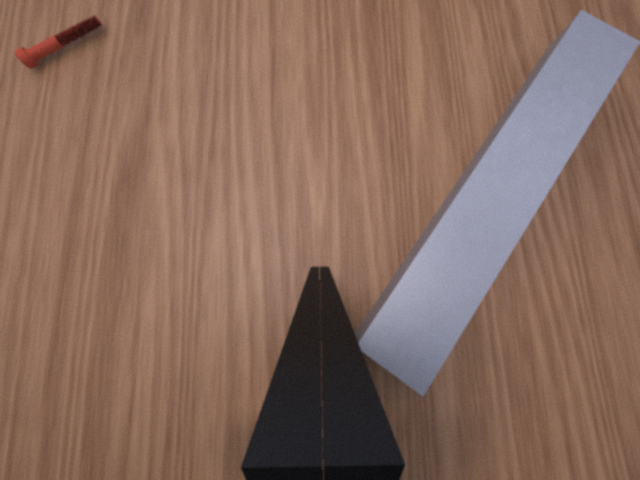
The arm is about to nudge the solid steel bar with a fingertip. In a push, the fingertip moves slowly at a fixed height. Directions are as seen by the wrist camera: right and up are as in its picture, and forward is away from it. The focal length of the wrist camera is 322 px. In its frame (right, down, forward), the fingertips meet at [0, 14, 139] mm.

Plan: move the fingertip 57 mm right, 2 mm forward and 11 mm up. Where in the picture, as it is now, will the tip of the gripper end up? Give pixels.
[449, 246]

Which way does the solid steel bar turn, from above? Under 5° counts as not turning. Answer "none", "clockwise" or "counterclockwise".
counterclockwise

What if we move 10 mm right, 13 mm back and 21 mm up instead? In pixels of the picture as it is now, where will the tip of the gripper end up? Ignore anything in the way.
[346, 220]

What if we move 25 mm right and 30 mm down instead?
[377, 341]

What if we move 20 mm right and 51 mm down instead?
[367, 389]
